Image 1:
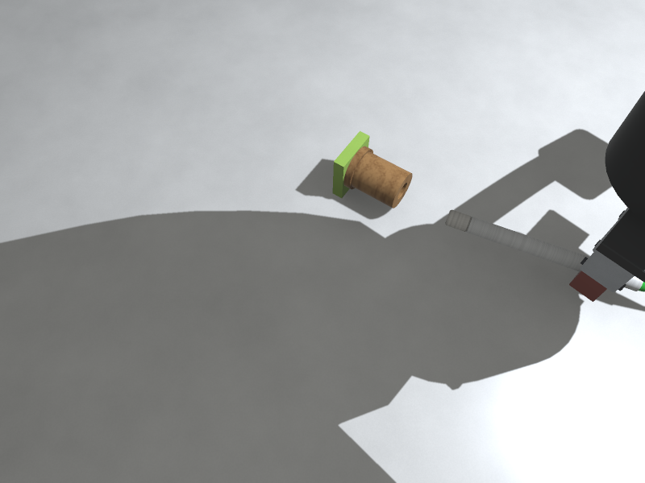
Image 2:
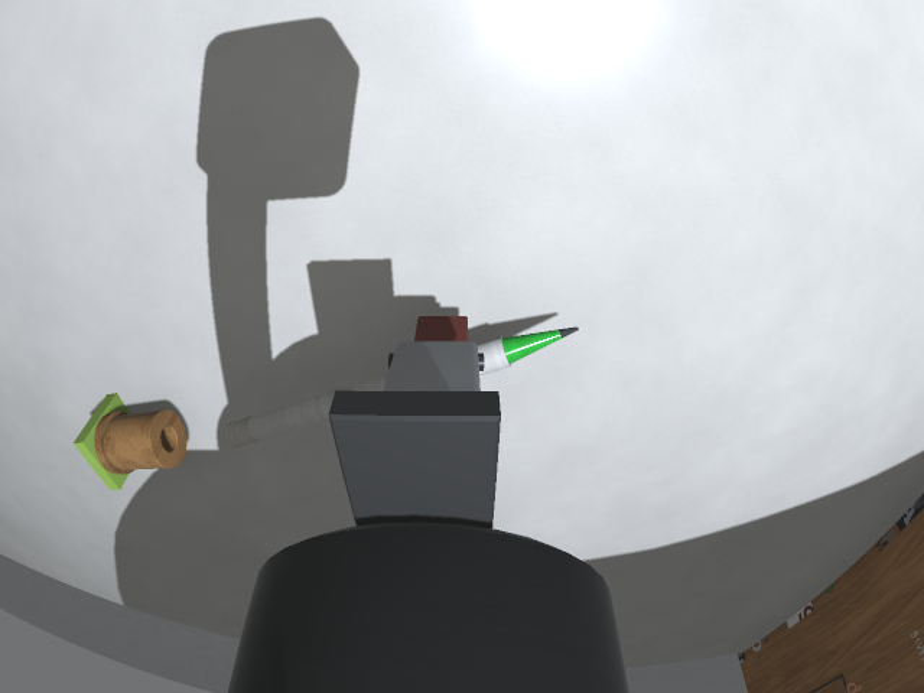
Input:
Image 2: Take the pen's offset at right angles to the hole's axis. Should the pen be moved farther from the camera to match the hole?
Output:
No
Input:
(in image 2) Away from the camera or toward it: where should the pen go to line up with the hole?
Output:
Toward it
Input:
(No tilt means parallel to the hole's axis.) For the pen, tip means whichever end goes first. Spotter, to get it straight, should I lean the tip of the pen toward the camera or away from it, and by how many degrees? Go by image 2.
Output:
Toward the camera, 7°
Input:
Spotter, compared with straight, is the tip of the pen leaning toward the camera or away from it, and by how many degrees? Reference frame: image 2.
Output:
Away from the camera, 7°
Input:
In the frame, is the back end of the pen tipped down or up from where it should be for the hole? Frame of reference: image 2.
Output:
up
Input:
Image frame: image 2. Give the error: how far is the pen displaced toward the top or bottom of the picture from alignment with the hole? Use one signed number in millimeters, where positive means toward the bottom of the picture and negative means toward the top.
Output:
+1.1 mm
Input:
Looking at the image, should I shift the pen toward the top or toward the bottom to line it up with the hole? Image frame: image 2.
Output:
Shift it toward the top of the image.
